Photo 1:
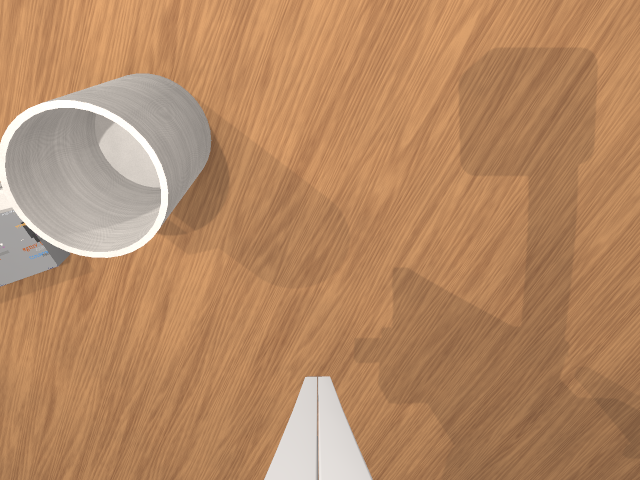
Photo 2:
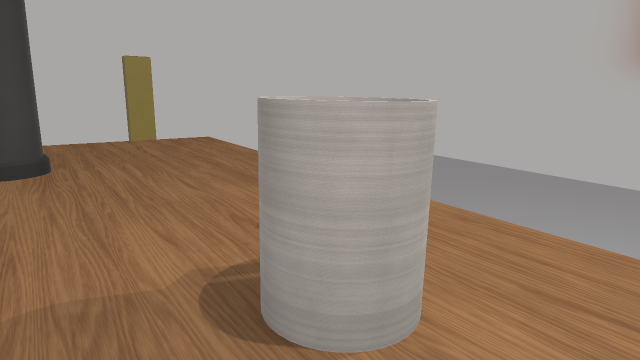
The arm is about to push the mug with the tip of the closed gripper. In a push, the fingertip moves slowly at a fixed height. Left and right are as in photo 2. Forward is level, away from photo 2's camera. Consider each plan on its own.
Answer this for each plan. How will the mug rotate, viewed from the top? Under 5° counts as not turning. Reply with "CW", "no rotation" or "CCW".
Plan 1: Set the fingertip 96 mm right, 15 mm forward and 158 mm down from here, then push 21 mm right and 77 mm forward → CCW
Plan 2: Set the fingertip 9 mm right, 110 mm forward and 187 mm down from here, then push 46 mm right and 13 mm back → no rotation
